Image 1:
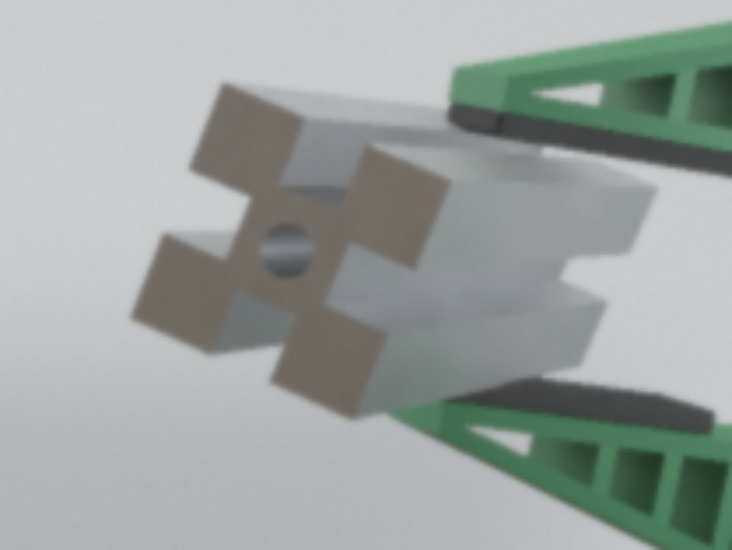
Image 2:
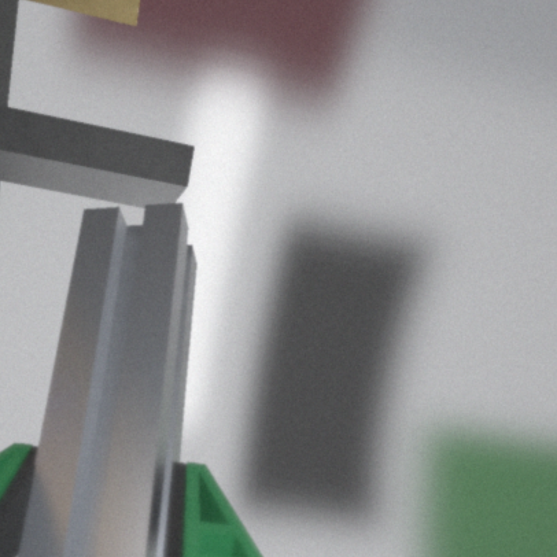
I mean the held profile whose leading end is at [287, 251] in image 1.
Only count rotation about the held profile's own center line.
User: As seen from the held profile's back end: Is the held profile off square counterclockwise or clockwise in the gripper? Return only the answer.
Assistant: counterclockwise
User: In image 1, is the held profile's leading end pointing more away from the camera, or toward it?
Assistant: toward
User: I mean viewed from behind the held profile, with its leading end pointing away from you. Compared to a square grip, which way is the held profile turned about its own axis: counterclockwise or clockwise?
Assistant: counterclockwise
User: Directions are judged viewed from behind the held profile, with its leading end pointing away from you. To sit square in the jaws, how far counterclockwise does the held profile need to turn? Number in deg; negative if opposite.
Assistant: -12
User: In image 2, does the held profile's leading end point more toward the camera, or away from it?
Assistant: away
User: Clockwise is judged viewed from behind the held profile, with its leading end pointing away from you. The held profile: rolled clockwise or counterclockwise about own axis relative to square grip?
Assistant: counterclockwise
